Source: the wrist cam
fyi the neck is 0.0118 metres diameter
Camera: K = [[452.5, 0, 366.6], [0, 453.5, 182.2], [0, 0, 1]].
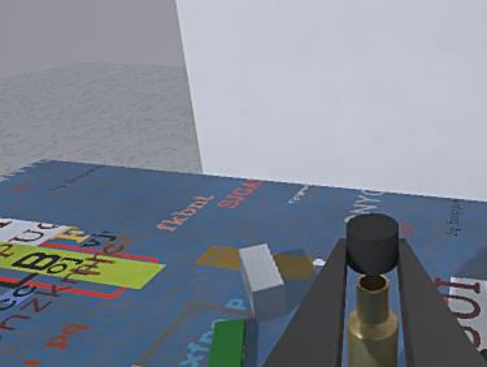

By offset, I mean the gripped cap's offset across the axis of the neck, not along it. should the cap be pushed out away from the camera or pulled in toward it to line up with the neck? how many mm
pulled in toward the camera, 2.5 mm
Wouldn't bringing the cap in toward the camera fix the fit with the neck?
Yes
